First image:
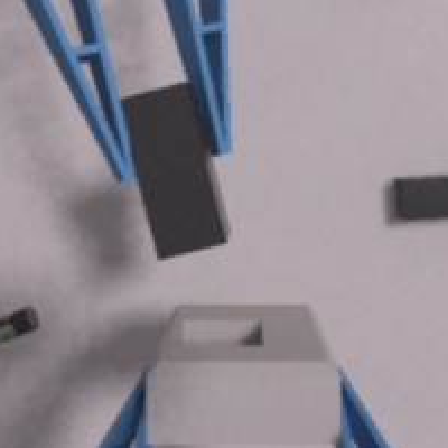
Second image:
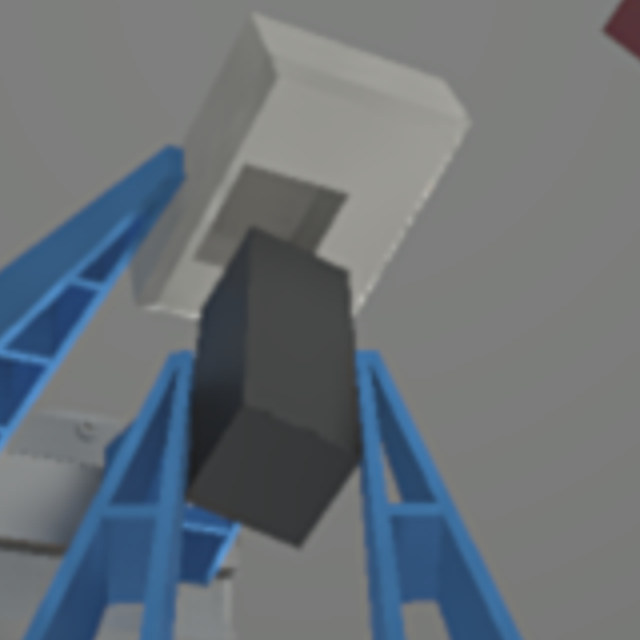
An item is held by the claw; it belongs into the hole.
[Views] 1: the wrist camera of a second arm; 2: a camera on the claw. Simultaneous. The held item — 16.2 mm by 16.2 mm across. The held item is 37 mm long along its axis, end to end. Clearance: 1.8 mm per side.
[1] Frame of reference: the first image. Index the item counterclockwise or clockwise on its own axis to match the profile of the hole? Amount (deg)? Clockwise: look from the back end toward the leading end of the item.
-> 2.1 degrees counterclockwise
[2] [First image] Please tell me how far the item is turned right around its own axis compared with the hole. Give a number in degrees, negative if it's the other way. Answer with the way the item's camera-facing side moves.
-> -2.1
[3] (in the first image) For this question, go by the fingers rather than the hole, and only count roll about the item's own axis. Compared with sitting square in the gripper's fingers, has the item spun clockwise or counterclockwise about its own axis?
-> Clockwise
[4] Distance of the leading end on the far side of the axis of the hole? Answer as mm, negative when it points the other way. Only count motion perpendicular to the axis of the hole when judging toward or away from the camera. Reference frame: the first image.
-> 2.7
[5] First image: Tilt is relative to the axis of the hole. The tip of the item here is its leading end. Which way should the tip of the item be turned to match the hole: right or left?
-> Left
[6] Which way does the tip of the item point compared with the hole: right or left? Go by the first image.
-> Right
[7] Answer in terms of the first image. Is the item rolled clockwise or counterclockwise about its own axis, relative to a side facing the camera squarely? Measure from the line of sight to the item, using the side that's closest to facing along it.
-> Clockwise
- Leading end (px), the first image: (196, 246)
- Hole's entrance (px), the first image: (220, 332)
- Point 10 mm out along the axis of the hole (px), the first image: (220, 290)
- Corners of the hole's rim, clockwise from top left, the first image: (182, 320), (261, 320), (264, 346), (173, 346)
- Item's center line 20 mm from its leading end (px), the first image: (175, 164)
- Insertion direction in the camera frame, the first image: [0.00, 1.00, 0.04]
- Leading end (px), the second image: (274, 289)
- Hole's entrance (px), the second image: (271, 226)
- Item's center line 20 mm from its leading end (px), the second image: (273, 379)
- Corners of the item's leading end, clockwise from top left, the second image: (251, 224), (349, 269), (296, 351), (200, 308)
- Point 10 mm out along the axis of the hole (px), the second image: (285, 266)
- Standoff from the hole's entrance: 20.0 mm
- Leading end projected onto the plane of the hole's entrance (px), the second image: (247, 207)
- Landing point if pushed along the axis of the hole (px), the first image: (196, 329)
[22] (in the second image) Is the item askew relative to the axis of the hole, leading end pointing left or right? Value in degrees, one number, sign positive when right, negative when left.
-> 10.8
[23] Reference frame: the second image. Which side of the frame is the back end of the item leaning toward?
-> Left
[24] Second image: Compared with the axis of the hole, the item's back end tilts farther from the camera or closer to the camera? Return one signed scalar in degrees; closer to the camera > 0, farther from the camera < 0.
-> 9.5
